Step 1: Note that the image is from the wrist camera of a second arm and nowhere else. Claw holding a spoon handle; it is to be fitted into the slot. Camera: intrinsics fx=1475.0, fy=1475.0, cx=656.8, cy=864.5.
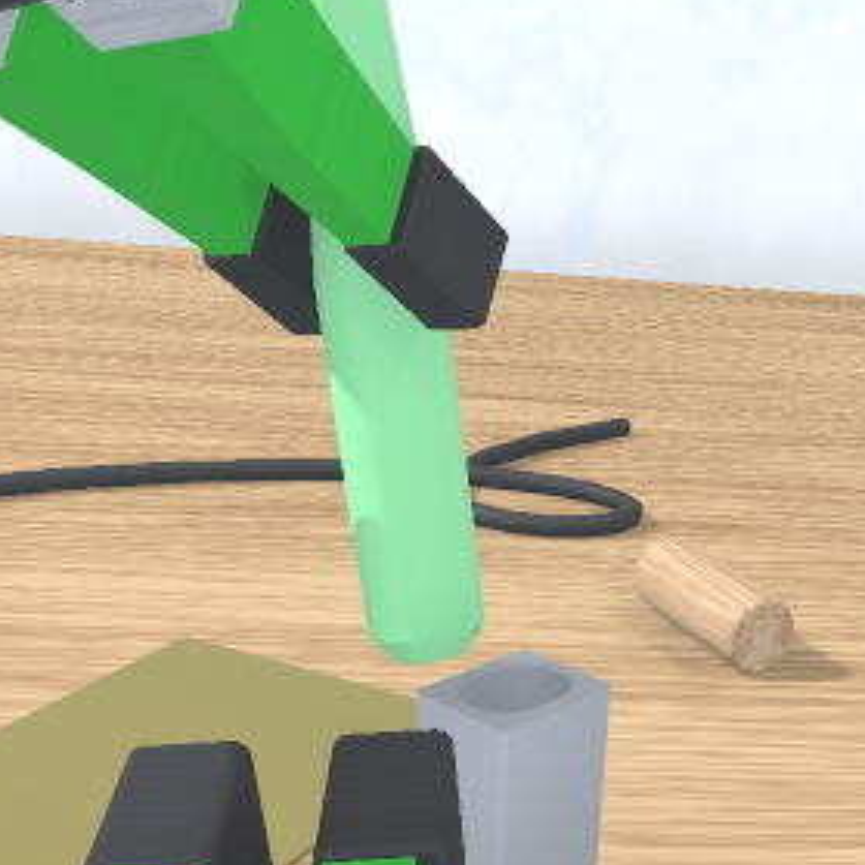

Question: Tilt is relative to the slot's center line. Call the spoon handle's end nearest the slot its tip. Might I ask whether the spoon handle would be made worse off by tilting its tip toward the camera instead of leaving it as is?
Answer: Yes
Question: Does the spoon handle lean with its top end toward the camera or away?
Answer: away
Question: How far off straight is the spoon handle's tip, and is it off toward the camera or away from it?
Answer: 8°, toward the camera
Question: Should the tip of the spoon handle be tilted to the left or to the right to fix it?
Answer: The tip should be tilted to the left.
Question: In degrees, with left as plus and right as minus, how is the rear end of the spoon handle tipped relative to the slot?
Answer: +8°
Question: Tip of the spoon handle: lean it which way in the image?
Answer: Left
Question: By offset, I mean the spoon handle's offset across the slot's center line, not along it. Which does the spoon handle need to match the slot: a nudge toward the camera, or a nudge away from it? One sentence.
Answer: It needs a nudge toward the camera.
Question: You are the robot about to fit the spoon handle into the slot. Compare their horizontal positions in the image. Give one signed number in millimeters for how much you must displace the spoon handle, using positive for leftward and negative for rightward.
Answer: -12 mm
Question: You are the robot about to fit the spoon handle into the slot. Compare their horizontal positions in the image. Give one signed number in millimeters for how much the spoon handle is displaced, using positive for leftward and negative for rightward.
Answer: +12 mm
